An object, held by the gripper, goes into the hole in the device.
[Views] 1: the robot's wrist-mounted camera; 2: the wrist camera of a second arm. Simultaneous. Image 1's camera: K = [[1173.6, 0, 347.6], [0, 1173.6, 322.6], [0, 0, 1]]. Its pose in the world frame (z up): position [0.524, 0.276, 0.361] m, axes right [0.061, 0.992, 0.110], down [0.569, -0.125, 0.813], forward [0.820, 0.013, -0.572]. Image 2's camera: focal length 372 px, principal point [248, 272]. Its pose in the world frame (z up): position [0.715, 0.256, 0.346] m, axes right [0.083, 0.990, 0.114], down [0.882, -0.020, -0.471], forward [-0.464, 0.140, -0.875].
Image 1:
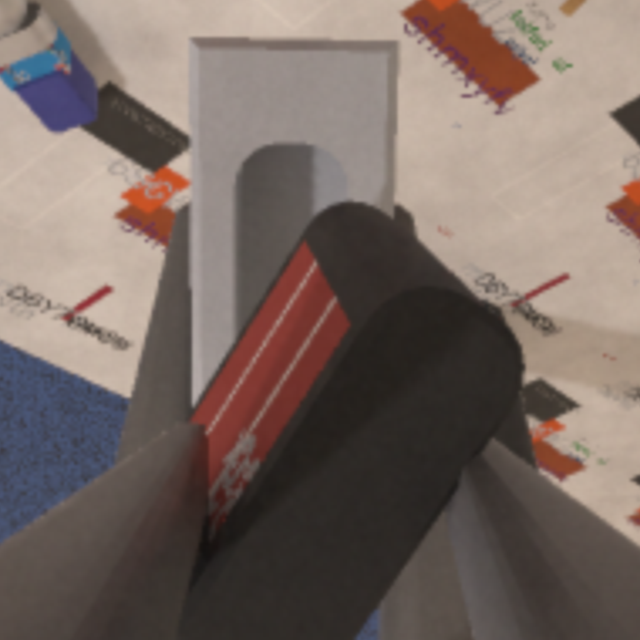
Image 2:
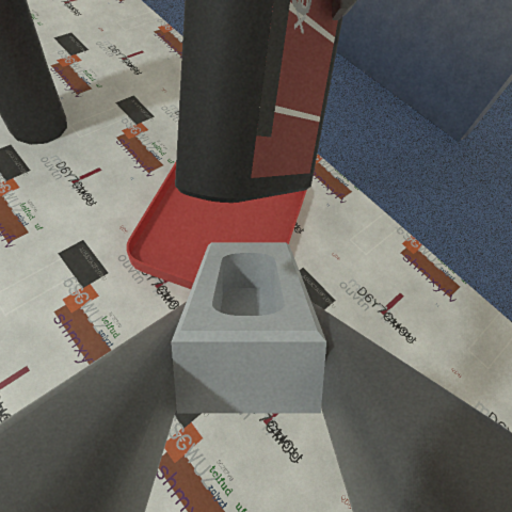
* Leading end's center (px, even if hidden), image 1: [291, 361]
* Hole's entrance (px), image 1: [290, 300]
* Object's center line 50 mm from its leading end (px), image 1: [340, 515]
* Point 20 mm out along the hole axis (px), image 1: [285, 330]
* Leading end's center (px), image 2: [252, 189]
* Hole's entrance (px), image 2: [248, 277]
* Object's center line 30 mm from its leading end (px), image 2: [270, 52]
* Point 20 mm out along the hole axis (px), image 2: [248, 205]
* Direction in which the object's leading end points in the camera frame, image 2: [-0.13, 0.92, 0.37]
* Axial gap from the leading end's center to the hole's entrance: 24 mm
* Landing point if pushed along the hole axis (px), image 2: [252, 281]
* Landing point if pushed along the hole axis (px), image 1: [296, 320]
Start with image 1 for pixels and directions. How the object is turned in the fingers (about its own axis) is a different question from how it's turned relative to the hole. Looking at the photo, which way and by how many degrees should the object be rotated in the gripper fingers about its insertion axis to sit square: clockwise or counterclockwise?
counterclockwise, 32°
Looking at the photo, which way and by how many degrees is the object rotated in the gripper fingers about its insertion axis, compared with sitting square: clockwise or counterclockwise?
clockwise, 32°
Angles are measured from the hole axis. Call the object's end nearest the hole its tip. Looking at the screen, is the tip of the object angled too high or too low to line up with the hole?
Too high
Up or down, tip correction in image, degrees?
Down 2°
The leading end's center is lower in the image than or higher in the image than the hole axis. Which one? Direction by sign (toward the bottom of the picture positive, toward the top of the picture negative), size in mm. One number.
3
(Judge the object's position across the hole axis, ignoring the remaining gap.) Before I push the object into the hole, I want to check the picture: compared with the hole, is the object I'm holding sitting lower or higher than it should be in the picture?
lower
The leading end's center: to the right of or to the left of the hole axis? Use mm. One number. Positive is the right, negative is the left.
1
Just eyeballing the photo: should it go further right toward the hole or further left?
It should go further left.
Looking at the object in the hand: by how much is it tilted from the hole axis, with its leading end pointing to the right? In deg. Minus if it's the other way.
-7
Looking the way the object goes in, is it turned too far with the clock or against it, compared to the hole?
With it
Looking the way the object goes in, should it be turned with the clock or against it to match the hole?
Against it
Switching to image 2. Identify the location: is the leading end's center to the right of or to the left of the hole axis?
Right
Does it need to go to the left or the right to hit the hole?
left
